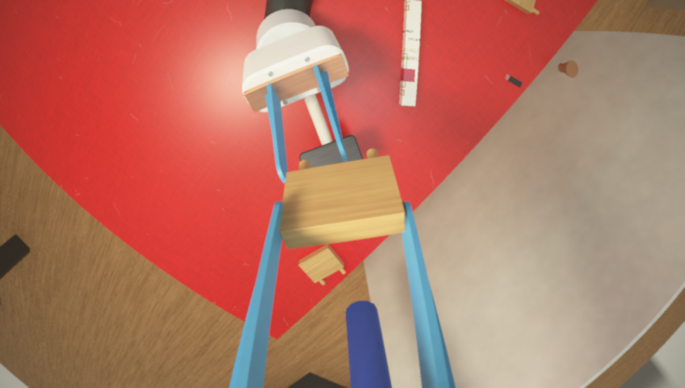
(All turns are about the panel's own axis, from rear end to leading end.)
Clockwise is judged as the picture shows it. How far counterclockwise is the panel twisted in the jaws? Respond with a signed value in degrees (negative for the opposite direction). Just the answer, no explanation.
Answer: 10

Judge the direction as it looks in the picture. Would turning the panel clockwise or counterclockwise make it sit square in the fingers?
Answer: clockwise
